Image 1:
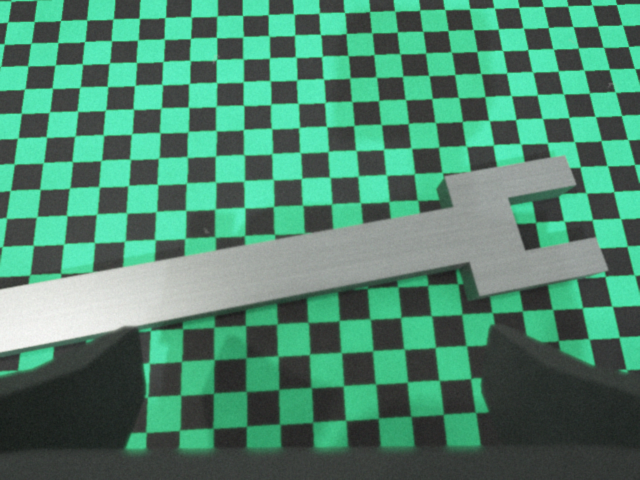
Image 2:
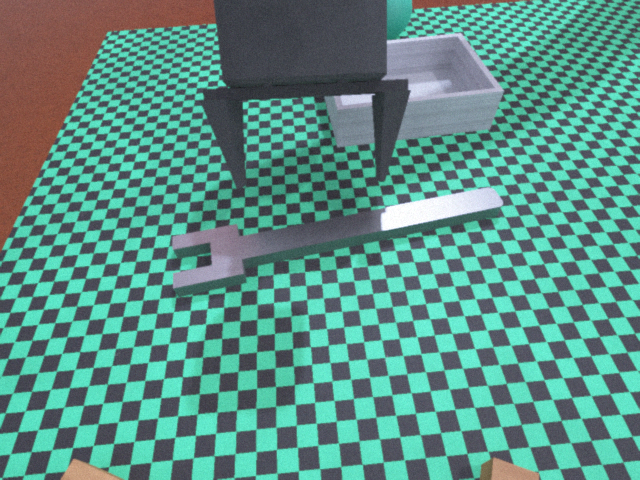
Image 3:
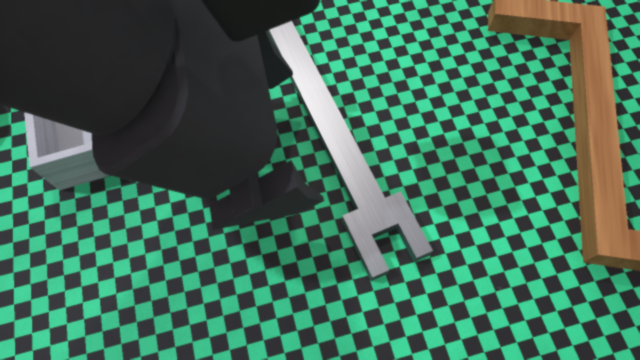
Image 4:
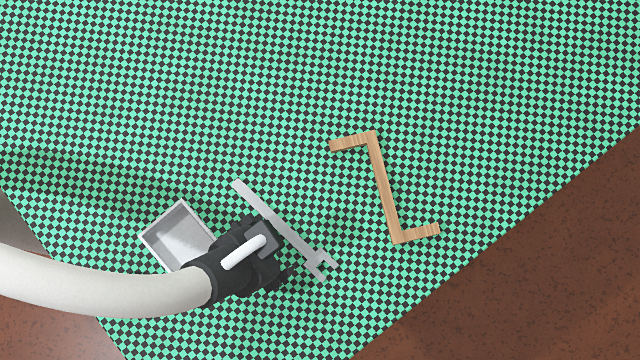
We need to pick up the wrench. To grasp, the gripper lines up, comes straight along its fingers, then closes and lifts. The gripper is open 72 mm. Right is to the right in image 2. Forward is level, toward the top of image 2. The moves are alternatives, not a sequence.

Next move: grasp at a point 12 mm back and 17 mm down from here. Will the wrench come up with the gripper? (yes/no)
no

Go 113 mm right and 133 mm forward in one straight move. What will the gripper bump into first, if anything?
The tray

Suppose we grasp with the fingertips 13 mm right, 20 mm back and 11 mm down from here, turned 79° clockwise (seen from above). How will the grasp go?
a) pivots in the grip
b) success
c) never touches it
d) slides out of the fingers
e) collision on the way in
b

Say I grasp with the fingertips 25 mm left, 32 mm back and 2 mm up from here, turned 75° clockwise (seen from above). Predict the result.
The fingers miss it, and close on air.

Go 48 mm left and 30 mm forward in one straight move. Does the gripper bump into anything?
No.

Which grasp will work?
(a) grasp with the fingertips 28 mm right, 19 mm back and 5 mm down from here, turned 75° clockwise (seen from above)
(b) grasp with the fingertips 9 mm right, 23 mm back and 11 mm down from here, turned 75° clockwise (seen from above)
(b)

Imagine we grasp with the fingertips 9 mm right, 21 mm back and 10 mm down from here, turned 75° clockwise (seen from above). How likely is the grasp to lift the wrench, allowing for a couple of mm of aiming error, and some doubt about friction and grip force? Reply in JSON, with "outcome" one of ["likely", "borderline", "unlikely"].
{"outcome": "likely"}

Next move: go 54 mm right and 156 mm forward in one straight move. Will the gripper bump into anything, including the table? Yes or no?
Yes

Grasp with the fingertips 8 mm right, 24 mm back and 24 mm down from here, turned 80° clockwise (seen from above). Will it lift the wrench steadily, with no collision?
No
